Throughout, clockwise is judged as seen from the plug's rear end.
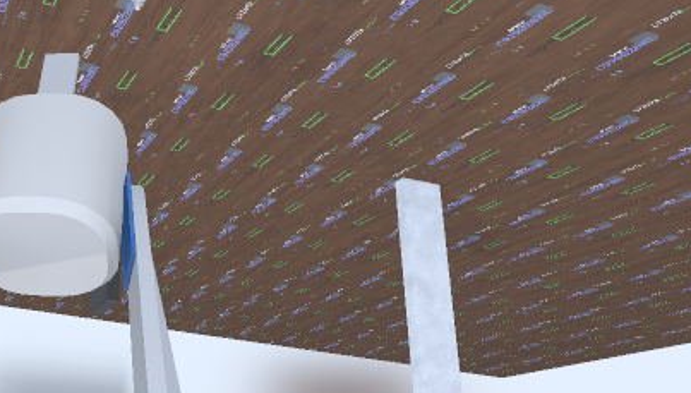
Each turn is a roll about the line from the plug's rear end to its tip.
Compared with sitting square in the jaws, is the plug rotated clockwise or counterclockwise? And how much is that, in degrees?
Counterclockwise, 8.5 degrees
